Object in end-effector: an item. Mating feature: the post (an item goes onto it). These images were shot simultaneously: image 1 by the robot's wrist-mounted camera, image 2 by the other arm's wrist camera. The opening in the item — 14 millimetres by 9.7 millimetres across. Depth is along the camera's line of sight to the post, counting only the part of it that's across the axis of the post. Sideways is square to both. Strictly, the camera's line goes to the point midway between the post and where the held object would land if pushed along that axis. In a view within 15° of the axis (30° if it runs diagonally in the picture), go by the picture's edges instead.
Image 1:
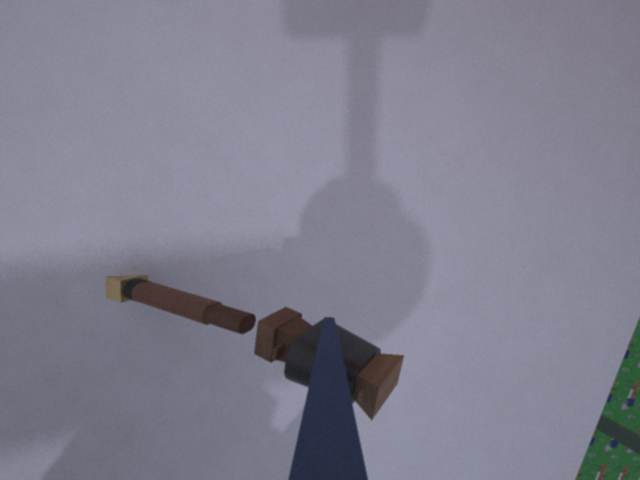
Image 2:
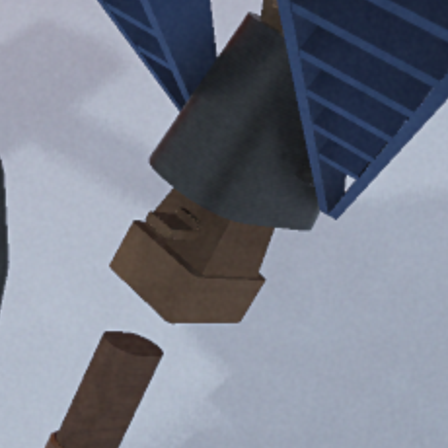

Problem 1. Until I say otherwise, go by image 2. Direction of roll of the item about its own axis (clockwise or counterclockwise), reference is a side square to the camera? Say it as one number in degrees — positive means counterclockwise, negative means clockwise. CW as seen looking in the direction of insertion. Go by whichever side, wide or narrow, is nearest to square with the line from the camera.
-33
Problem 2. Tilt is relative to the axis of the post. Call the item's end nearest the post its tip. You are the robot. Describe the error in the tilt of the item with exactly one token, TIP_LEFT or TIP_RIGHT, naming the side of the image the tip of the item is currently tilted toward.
TIP_LEFT
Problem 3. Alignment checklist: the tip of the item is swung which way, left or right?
left
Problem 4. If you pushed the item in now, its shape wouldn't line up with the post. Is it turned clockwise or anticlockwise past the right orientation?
It's turned anticlockwise past it.
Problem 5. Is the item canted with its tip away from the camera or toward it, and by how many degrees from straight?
Tip away from the camera, 6°
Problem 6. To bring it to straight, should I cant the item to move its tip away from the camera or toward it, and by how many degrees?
Tip toward the camera, 6°
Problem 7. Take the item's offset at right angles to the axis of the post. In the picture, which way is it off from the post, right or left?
right
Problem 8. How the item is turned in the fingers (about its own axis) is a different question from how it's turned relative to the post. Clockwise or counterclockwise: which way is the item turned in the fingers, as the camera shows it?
clockwise
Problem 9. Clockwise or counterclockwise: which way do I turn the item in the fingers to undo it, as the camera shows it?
counterclockwise
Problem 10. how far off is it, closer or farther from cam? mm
farther, 2 mm
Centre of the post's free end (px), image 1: (247, 323)
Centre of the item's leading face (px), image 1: (270, 329)
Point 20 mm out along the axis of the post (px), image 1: (282, 334)
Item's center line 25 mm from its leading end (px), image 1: (315, 350)
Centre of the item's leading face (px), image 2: (175, 295)
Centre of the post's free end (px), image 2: (133, 343)
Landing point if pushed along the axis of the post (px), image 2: (150, 347)
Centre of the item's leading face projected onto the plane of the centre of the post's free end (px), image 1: (252, 323)
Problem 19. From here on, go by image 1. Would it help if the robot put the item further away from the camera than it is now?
No
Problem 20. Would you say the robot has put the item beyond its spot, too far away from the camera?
Yes
